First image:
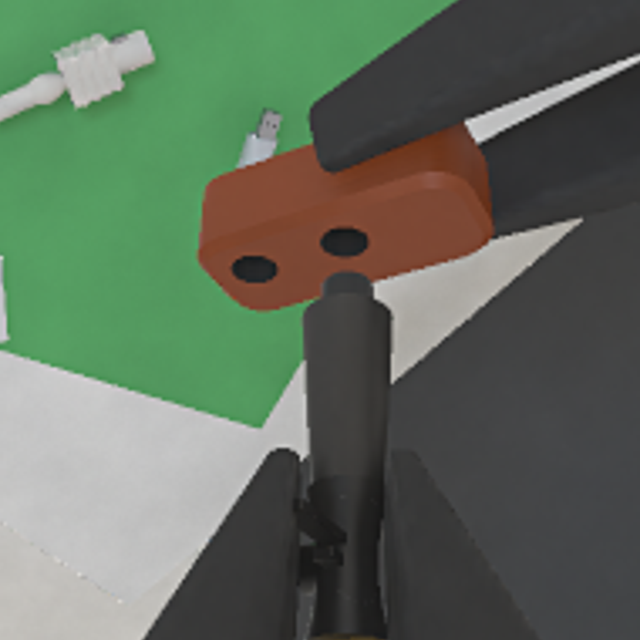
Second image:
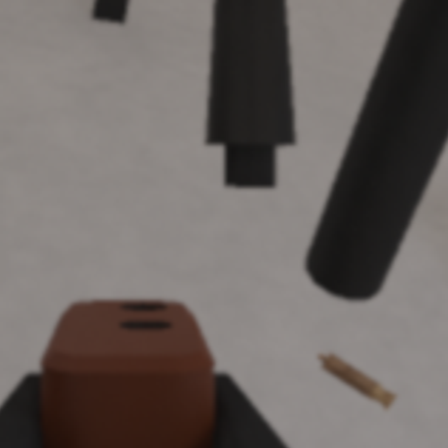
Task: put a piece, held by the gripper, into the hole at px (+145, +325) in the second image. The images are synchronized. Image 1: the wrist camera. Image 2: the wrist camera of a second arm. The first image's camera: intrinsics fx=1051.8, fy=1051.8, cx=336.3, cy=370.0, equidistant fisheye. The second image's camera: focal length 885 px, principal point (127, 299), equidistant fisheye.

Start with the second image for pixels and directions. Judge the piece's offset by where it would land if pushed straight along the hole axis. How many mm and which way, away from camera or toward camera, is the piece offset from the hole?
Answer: 6 mm toward the camera.

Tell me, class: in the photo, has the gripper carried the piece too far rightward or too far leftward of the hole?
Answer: It has carried it too far rightward.
